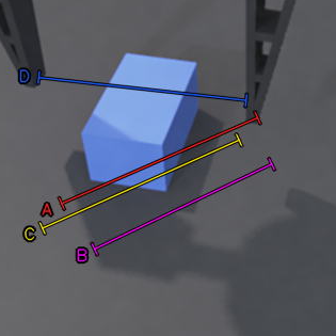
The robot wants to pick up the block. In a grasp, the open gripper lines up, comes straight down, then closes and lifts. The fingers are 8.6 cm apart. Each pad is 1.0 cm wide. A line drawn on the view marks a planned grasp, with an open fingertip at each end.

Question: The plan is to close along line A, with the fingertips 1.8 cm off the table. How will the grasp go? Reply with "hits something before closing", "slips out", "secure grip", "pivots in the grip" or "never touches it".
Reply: slips out
